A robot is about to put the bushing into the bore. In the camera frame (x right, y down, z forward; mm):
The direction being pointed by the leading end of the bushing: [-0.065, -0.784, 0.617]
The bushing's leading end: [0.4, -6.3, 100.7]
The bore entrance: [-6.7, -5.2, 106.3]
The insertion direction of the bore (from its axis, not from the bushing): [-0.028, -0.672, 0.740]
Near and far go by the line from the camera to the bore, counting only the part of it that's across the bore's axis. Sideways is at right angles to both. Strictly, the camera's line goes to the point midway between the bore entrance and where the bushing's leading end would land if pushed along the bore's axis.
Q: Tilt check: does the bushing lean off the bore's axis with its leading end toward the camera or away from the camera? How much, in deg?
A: Toward, 9°
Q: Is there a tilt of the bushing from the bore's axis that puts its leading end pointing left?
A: Yes
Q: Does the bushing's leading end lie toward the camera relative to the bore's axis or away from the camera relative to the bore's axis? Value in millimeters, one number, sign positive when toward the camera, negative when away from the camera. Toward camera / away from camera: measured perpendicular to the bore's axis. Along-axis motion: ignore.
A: 4.7
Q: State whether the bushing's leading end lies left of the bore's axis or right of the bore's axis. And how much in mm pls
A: Right, 6.9 mm
